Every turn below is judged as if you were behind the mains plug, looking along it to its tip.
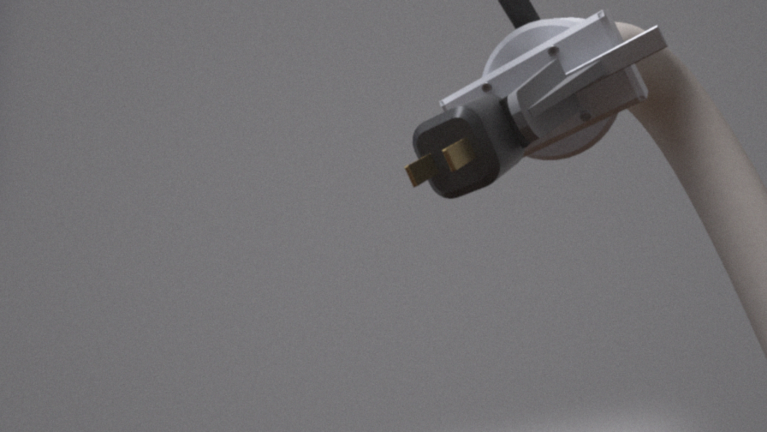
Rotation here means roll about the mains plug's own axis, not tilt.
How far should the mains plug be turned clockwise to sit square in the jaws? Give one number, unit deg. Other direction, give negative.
3
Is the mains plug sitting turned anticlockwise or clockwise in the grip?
Anticlockwise
